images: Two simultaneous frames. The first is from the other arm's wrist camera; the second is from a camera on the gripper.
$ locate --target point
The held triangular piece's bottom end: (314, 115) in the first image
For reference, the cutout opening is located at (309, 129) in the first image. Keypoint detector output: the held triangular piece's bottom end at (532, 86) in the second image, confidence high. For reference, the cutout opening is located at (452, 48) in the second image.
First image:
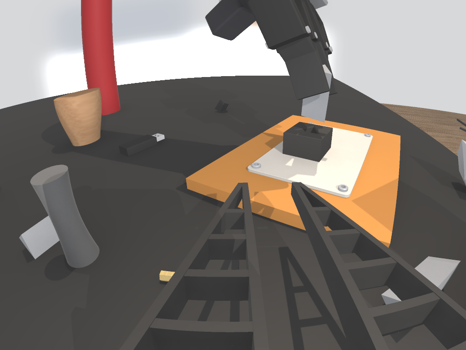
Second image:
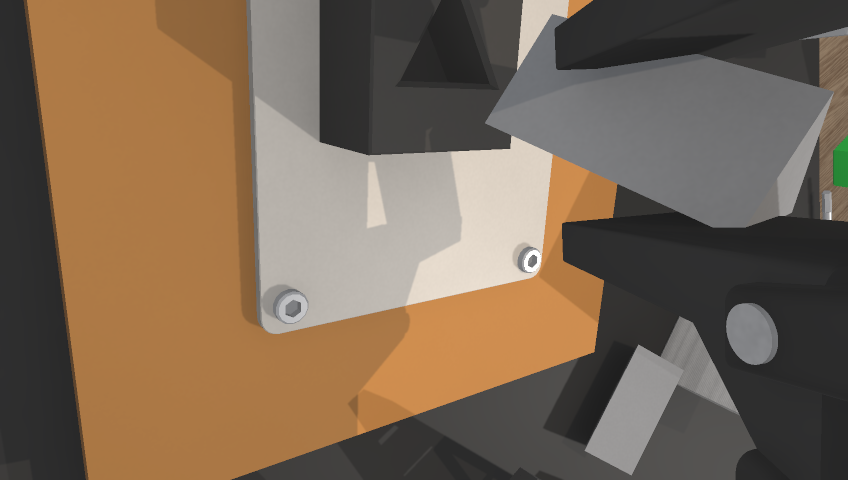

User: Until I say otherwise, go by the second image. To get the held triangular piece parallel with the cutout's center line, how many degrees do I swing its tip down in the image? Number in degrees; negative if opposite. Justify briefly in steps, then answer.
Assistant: Tip at (532, 86)
30 mm back along its center line: (720, 157)
If it were straight, that would be at (722, 98)
The difference has a component of 62.9 px down in the image
At about 8.68 px/mm, that's 62.9 / 8.68 = 7.2 mm
Its back end leans asin(7.2 / 30) = 14° that way, so its tip points up in the image
Answer: 14
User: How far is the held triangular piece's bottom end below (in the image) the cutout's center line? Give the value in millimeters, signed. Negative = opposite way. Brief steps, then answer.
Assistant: Tip at (532, 86), cutout at (452, 48)
Gap along the axis ≈ 13.5 mm
Pushed straight in, it lands at (475, 83)
Its miss has a component of 34.1 px down in the image
Scale that way ≈ 6.23 px/mm
Offset = 34.1 / 6.23 = 5.5 mm
Answer: 5.5
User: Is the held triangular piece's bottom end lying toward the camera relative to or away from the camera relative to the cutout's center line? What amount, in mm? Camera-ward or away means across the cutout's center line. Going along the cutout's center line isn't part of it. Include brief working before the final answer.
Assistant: The second image: tip at (532, 86), cutout at (452, 48)
The first image: tip at (314, 115), cutout at (309, 129)
Let g be the gap along the axis, d the offset away from the second image's camera, and s the offset downward in the second image
s ≈ 5.5 mm
In the second image it looks 12.3 mm out along the axis: 0.61 g + 0.79 d - 0.03 s = 12.3
In the first image it looks 10.8 mm out along the axis: 0.95 g - 0.09 d - 0.29 s = 10.8
Solving: g = 13.6 mm, d = 5.3 mm
Answer: Away, 5.3 mm
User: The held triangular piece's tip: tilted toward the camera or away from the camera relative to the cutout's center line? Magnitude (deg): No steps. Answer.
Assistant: Toward, 8°
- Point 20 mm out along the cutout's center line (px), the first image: (310, 105)
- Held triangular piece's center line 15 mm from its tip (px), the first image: (317, 98)
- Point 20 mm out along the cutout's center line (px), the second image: (542, 47)
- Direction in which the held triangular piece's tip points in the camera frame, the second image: [-0.66, -0.45, 0.60]
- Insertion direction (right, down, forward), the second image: [-0.58, -0.25, 0.78]
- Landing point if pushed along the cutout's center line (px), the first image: (313, 132)
